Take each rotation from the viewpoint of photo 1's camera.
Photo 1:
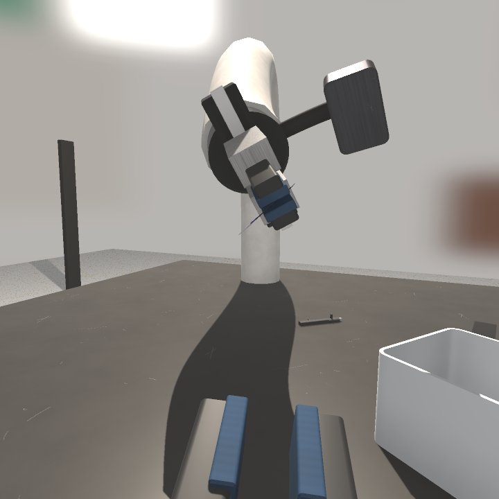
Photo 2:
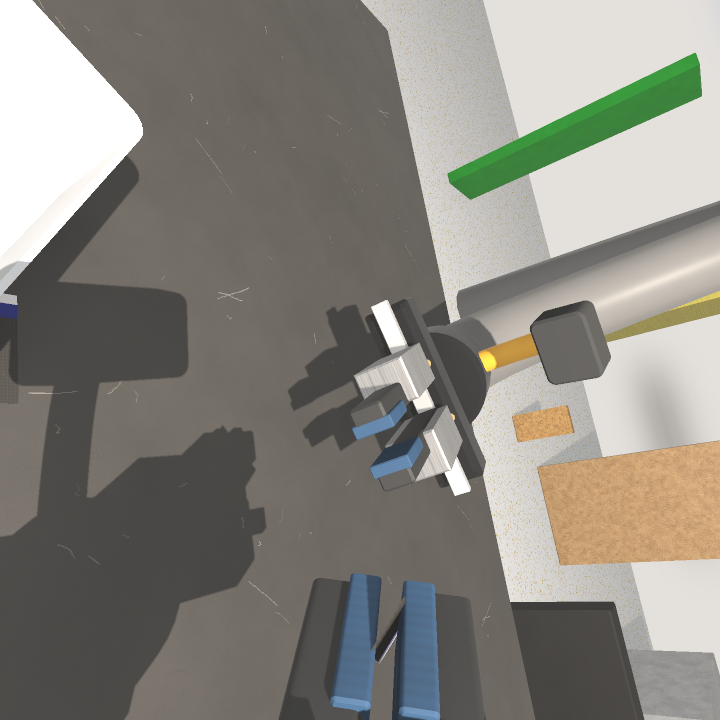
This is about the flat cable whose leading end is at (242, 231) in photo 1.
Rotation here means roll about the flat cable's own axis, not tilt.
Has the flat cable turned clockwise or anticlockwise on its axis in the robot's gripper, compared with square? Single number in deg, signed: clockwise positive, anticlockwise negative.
-29
